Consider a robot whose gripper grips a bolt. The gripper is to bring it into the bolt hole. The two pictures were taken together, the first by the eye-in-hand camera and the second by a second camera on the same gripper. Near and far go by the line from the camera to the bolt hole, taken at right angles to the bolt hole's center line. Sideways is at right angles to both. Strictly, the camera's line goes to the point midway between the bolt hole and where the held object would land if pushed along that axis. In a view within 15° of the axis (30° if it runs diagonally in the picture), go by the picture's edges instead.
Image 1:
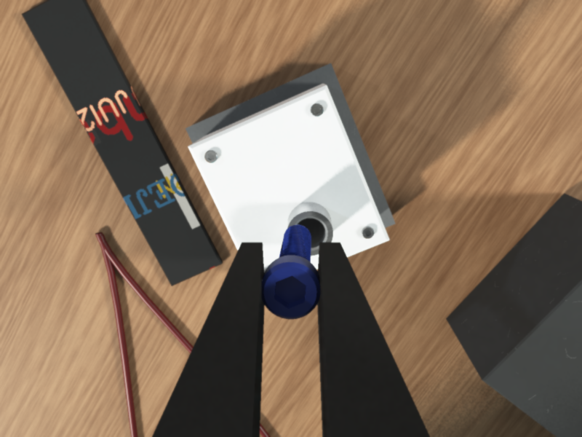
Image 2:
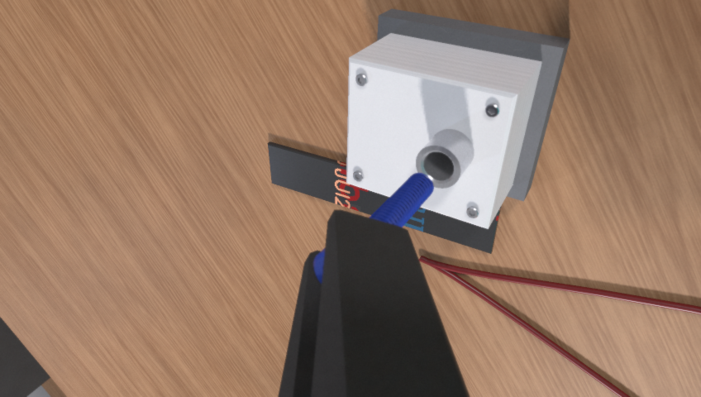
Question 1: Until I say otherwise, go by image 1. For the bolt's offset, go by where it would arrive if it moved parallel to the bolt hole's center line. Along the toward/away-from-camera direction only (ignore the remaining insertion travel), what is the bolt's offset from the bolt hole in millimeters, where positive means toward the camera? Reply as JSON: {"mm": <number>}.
{"mm": 0.7}
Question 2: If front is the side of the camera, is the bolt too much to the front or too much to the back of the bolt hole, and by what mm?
Too much to the front, 0.7 mm.
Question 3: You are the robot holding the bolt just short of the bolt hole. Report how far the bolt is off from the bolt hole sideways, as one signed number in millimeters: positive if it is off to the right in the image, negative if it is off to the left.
-3.6 mm
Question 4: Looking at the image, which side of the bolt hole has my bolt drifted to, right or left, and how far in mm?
Left, 3.6 mm
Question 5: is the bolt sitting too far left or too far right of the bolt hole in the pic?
too far left
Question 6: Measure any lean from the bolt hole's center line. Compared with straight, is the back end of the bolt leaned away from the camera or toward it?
Toward the camera
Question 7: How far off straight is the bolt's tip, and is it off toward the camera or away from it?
2°, away from the camera
